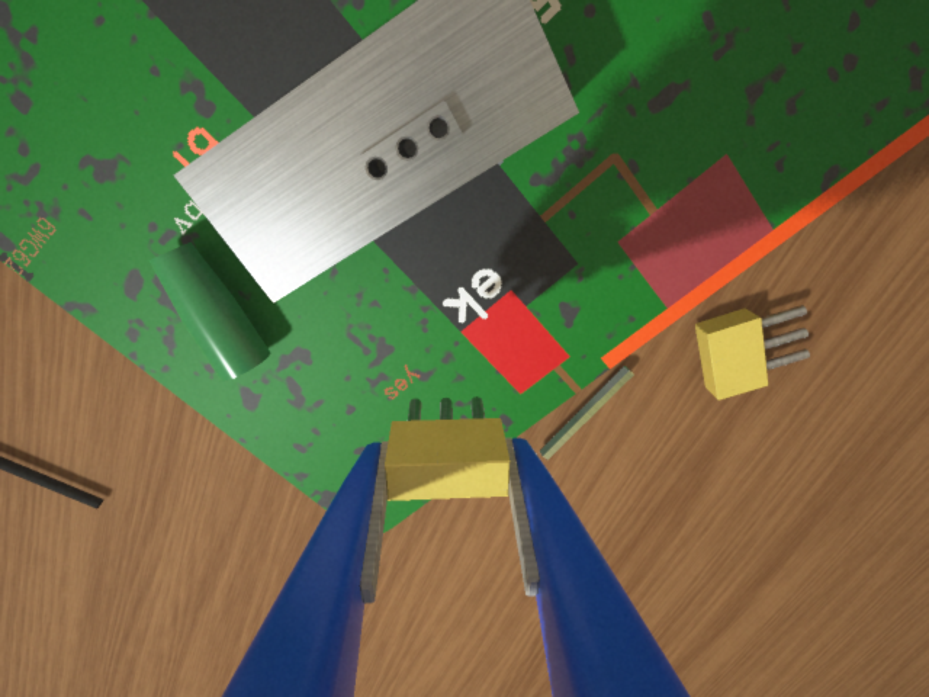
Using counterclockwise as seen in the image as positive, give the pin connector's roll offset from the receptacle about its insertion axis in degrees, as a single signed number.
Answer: -30
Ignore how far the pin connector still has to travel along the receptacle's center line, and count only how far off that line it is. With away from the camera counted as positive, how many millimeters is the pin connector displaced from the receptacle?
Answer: 59.3 mm
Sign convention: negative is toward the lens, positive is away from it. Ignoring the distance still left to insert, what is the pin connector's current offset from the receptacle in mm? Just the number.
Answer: 59.3
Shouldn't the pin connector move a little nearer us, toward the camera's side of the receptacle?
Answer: Yes
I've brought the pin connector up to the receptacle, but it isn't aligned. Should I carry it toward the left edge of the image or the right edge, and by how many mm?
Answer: The left edge, 18.4 mm
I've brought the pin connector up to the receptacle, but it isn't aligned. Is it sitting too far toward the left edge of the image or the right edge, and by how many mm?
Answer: The right edge, 18.4 mm
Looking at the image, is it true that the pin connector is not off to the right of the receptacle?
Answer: No
